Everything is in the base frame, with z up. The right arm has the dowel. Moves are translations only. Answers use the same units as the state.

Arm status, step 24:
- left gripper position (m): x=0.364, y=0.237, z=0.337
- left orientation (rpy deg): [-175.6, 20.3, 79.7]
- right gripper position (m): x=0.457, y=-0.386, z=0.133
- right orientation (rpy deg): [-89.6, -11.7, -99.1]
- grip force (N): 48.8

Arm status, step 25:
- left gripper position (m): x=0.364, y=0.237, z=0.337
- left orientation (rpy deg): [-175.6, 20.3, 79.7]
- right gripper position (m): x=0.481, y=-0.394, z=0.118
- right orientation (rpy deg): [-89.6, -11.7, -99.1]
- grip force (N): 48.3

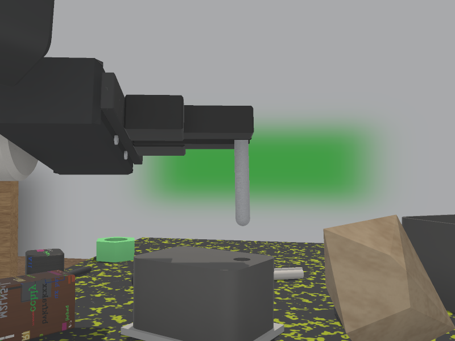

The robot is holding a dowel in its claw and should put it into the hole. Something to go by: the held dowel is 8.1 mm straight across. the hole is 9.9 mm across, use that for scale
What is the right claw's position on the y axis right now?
-0.394
